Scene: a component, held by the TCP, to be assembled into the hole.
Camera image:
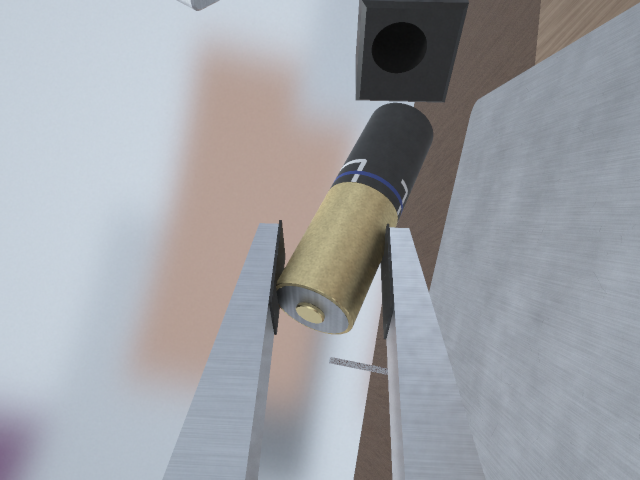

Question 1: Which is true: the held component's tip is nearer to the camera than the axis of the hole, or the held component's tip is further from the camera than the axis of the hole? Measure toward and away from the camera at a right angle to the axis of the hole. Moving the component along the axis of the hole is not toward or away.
nearer
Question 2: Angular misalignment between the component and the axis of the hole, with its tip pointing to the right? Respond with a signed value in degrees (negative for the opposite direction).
20.7
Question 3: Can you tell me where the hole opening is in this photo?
[399, 48]
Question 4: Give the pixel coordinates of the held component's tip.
[401, 130]
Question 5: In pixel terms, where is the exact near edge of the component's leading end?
[398, 102]
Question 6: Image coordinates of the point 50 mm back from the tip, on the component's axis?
[342, 247]
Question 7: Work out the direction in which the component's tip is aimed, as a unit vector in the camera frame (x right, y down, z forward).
[0.40, -0.74, 0.55]
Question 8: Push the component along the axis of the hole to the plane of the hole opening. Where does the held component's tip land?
[391, 30]
